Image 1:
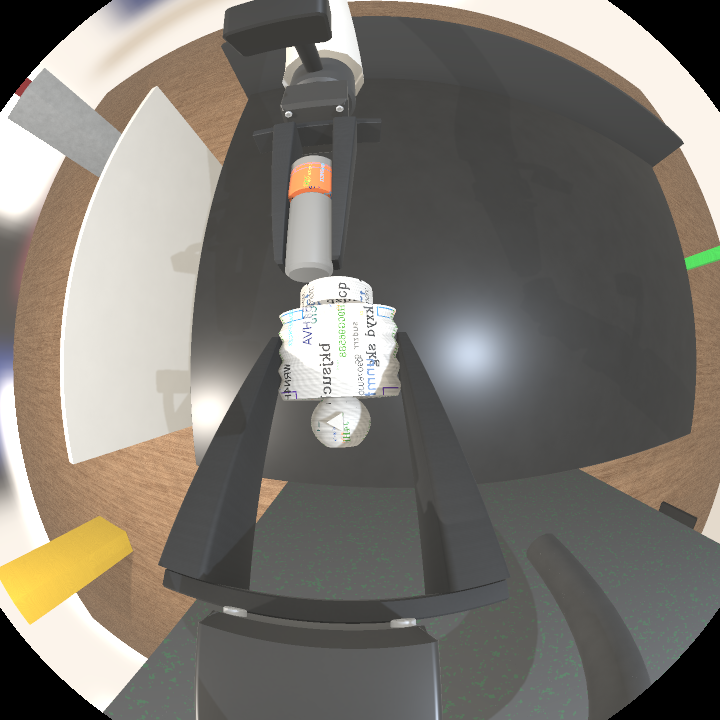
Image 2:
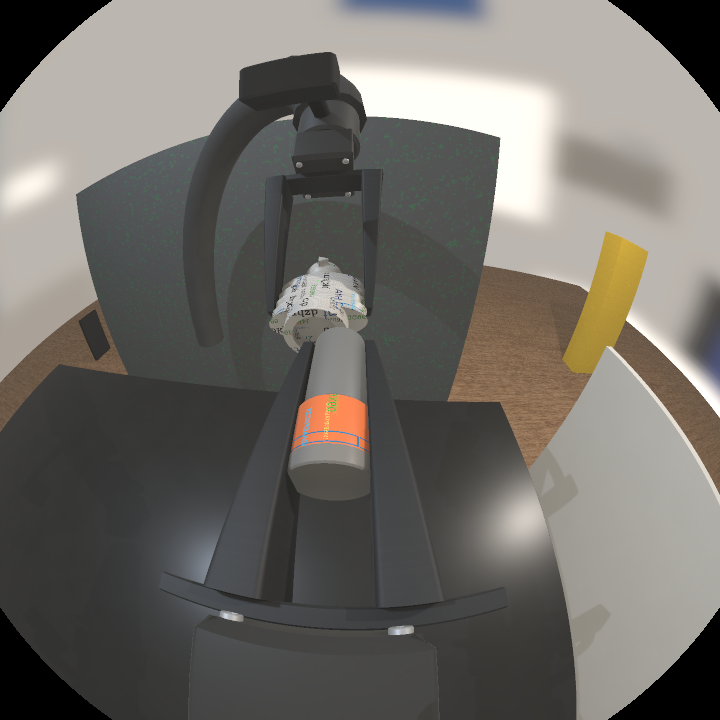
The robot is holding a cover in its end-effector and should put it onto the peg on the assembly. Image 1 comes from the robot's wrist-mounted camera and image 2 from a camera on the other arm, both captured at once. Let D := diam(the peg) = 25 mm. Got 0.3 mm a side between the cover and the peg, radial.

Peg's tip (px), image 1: (308, 275)
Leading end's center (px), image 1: (336, 293)
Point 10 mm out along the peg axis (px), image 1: (308, 293)
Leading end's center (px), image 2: (315, 335)
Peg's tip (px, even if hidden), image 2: (340, 345)
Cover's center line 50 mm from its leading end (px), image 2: (322, 288)
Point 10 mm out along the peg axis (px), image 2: (341, 334)
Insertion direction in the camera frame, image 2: [0.01, 0.63, -0.78]
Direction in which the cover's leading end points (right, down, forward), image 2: [0.03, 0.72, -0.70]
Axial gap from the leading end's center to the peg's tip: 10.4 mm
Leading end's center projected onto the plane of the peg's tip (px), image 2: (313, 346)
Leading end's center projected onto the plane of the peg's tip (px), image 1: (336, 274)
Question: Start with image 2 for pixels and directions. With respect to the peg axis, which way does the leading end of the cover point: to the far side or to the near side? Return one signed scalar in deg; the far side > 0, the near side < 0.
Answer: 6
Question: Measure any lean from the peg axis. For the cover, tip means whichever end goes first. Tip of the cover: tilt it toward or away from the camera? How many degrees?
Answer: Toward, 6°
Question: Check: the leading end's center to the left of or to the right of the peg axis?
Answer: Left
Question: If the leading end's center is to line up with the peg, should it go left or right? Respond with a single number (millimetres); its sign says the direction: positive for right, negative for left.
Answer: 13.8
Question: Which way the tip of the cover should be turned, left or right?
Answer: It should be turned to the left.
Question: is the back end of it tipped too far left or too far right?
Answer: left
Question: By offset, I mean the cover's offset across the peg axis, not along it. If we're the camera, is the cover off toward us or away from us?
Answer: away from us
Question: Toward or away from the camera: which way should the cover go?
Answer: Toward the camera
